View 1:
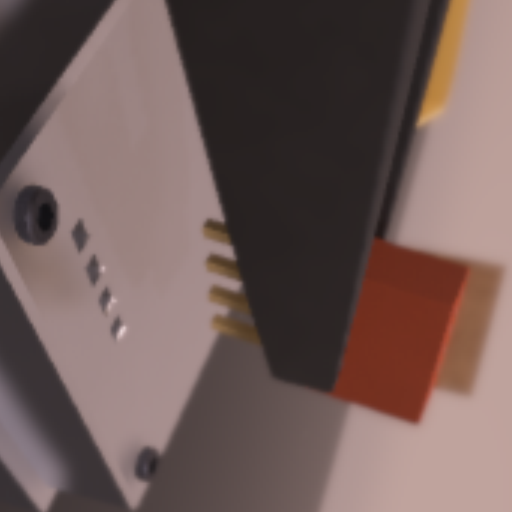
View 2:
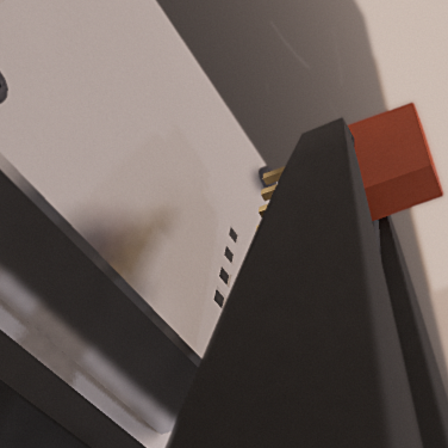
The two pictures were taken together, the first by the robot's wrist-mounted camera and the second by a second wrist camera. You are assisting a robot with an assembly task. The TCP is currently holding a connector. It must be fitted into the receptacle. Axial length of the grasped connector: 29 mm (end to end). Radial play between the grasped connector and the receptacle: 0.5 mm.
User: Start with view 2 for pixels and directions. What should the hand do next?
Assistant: Swing the connector's back end 6 deg toward the viewer, pivoting on its tip. Turn it 3 deg anticlockwise, as seen from its back end. Shift the connector 7.7 mm toward the bottom of the picture and 1.5 mm away from the viewer. Then push it straight in.
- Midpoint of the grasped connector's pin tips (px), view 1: (209, 277)
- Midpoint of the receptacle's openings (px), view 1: (101, 284)
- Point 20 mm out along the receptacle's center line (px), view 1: (264, 320)
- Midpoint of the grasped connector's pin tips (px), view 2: (261, 204)
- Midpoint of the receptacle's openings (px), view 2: (228, 264)
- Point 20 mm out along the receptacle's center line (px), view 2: (332, 227)
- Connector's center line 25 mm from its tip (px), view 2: (402, 154)
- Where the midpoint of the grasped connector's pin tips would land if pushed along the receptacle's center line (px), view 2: (209, 223)
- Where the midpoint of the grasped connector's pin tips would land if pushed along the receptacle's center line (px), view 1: (132, 260)
